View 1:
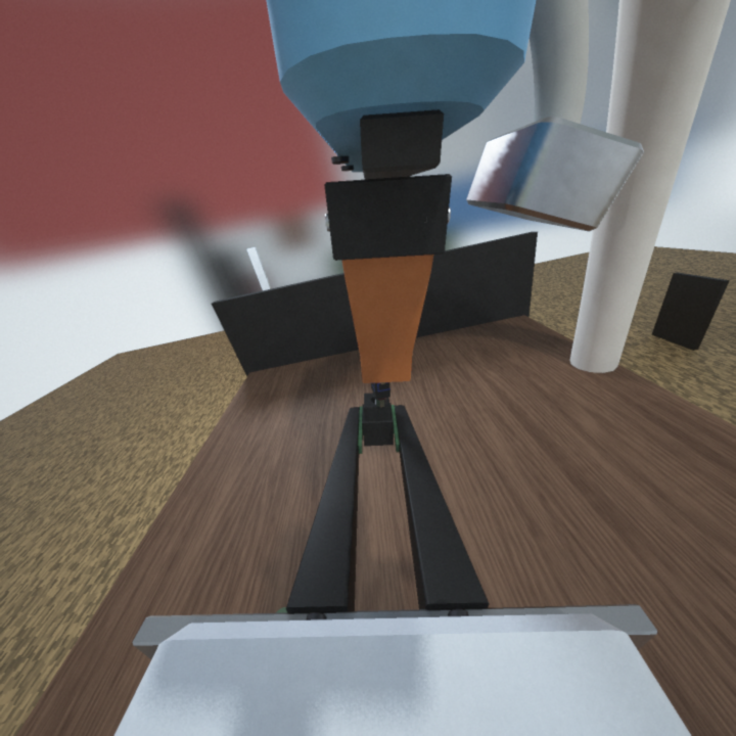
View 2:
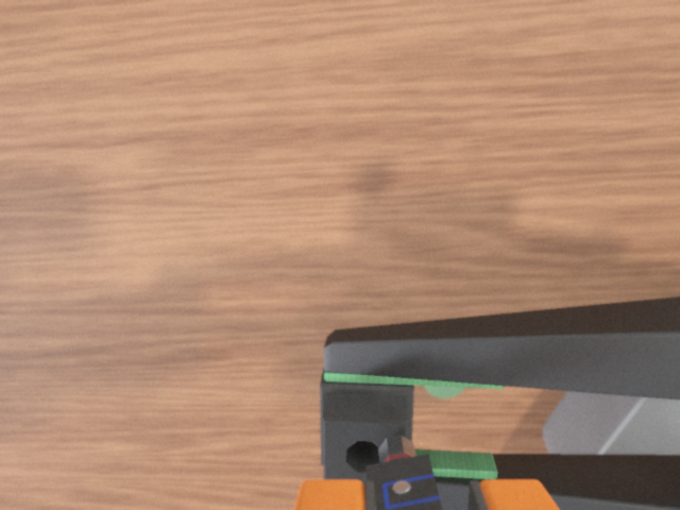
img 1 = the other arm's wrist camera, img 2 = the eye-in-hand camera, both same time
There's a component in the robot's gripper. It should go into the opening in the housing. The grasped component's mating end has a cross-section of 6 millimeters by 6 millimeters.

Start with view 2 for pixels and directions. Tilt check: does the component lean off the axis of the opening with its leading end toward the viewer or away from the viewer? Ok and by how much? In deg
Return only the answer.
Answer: 0°
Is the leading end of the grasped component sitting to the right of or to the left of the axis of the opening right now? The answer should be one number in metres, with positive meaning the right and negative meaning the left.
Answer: +0.0056
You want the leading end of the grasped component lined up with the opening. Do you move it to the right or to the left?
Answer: Left
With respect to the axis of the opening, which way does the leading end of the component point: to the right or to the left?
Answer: Left
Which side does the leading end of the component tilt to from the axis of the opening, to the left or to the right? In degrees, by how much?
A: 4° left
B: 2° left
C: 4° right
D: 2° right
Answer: A
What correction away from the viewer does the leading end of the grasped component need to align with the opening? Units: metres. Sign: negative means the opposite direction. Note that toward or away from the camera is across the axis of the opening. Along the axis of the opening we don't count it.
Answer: +0.0023
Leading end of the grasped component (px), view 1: [380, 403]
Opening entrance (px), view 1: [376, 399]
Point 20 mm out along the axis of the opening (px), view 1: [375, 369]
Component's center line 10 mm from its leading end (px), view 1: [380, 389]
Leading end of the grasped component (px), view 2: [396, 450]
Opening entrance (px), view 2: [364, 457]
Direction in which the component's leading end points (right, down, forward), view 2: [0.00, -0.26, 0.97]
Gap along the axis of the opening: 0.0010 m
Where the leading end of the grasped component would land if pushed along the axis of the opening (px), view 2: [396, 447]
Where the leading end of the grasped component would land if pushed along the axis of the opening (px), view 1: [381, 405]
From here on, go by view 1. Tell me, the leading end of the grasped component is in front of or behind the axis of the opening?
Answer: In front
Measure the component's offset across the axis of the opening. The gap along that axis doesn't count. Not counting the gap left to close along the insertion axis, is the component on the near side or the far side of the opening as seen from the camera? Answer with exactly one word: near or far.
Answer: near
